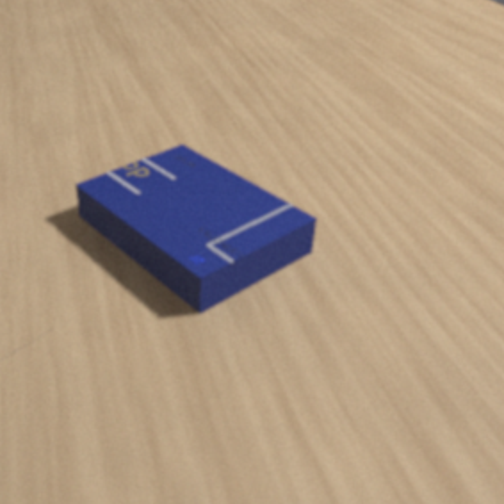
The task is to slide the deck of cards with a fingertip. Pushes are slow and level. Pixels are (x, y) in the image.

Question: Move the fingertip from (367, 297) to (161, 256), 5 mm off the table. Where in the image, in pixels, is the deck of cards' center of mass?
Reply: (190, 217)

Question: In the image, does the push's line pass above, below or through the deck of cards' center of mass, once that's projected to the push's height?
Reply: Below it

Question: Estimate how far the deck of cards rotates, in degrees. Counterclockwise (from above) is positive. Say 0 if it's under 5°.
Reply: -26
